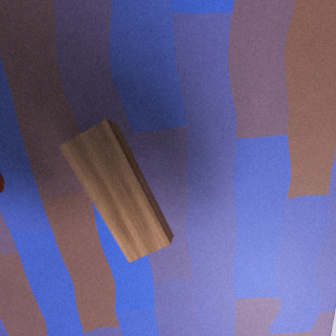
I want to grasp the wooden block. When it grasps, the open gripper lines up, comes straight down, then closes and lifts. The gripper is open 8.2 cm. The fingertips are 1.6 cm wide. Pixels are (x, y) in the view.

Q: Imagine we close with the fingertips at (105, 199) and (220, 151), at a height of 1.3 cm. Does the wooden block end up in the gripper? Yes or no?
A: No
